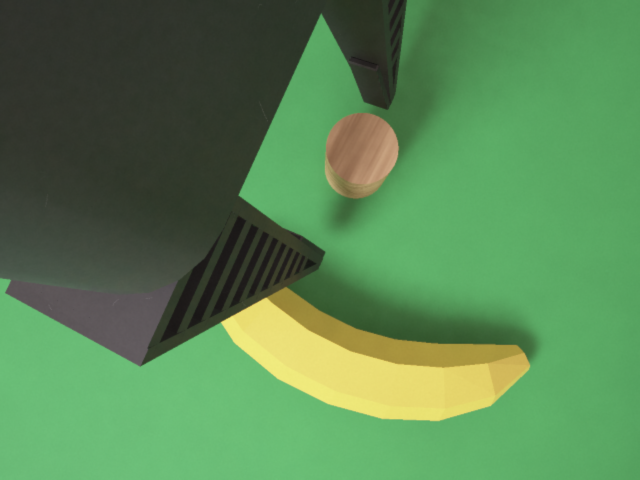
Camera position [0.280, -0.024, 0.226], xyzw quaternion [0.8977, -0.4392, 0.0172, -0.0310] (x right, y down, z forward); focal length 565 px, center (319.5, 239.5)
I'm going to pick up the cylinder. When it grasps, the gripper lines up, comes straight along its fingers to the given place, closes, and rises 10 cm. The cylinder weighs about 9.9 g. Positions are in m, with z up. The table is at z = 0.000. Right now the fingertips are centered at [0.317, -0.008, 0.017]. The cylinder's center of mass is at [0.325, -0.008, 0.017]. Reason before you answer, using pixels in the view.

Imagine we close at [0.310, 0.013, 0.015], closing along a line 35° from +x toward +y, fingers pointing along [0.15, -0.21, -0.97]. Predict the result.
Open fingertips: [283, 233] and [292, 82]
Their height above the table: 0.015 m
Way in: clear.
Between the pads: nothing. They close 0.009 m to the side of it.
Answer: The fingers miss it, and close on air.
